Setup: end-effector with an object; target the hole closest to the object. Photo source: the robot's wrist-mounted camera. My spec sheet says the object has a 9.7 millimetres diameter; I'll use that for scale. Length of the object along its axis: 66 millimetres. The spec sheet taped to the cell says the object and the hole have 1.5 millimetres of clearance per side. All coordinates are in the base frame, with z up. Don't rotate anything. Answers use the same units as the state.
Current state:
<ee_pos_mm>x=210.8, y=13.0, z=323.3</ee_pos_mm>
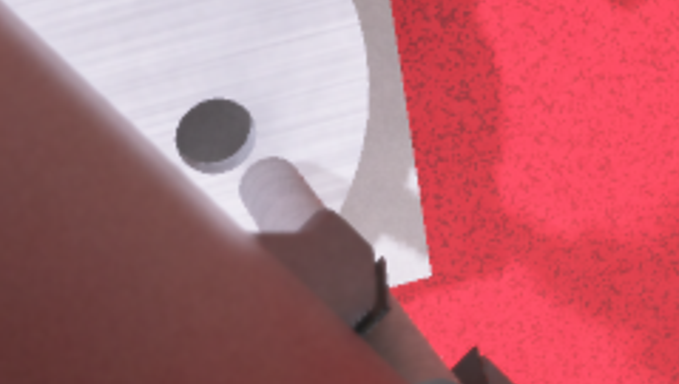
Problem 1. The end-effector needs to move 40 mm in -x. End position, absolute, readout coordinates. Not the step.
x=170.8, y=13.0, z=323.3
